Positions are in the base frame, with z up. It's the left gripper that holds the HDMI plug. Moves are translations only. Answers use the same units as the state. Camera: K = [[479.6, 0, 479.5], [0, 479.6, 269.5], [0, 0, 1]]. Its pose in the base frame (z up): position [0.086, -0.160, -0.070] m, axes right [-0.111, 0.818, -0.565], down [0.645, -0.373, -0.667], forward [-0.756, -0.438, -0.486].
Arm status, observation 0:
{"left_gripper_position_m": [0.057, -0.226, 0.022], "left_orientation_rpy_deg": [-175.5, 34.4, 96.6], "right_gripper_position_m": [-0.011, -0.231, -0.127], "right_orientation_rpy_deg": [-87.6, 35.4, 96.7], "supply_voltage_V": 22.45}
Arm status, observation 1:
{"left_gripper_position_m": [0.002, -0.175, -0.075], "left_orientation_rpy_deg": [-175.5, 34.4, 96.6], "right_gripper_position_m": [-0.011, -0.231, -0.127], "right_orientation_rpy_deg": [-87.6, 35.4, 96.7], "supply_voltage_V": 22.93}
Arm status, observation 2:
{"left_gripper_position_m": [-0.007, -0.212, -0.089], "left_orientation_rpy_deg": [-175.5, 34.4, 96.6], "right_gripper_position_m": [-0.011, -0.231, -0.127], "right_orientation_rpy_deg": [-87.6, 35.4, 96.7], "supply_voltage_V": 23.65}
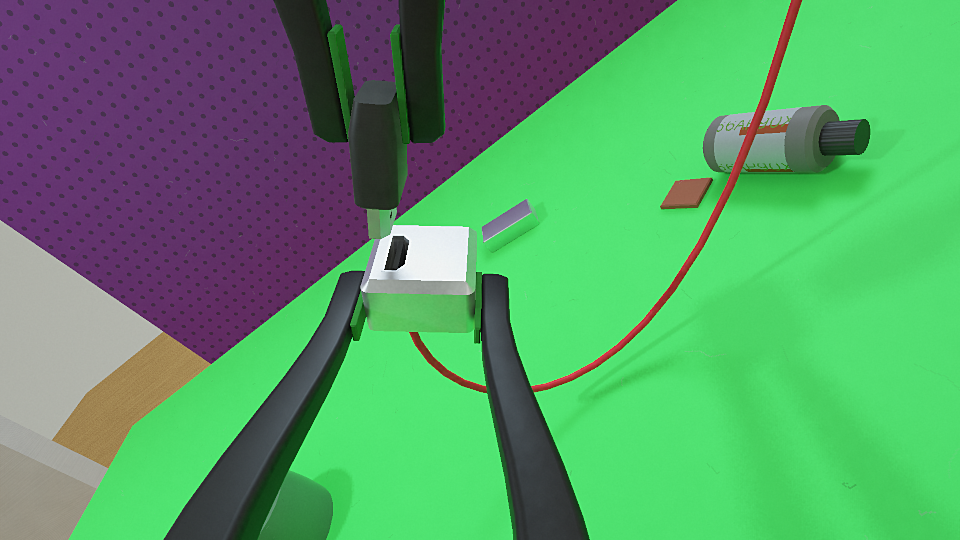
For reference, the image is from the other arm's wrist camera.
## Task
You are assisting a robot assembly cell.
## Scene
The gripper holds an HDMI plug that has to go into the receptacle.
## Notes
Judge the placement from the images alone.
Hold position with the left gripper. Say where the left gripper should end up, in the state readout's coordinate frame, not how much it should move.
[-0.007, -0.212, -0.089]

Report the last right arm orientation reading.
[-87.6, 35.4, 96.7]
